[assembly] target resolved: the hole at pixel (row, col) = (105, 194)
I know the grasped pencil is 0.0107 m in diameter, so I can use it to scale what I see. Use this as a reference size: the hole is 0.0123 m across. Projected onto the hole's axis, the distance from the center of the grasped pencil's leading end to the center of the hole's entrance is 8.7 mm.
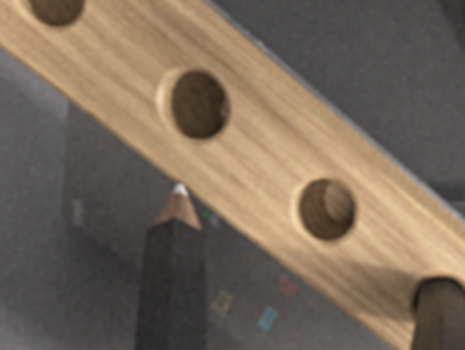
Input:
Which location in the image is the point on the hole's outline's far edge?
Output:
(161, 103)

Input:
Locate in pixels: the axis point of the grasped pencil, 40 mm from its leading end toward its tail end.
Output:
(173, 330)

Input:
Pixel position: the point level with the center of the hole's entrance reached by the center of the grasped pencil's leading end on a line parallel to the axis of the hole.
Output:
(196, 184)

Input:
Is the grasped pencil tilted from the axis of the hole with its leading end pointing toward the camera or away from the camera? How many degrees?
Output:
away, 15°

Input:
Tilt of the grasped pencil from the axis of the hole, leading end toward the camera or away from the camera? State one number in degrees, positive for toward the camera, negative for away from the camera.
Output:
-15

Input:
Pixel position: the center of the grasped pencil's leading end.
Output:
(180, 186)

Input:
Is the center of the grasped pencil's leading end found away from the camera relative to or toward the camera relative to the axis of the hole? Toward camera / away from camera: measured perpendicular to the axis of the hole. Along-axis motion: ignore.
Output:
away

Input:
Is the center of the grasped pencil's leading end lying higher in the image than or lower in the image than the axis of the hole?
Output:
lower

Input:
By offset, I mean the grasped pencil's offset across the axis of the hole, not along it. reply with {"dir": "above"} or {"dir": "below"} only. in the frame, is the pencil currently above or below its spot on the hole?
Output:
{"dir": "below"}

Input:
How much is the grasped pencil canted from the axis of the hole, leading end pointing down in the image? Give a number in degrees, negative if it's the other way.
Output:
-28

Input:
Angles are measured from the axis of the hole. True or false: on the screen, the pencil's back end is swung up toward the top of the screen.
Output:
False

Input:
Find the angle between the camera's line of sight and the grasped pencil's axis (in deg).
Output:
31°

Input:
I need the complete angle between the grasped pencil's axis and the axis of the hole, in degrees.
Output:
32°
